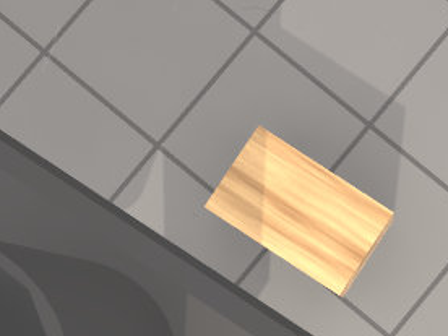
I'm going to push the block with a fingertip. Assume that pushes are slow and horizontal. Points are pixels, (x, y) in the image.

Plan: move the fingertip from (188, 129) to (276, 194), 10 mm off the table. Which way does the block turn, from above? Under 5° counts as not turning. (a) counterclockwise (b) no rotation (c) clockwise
b
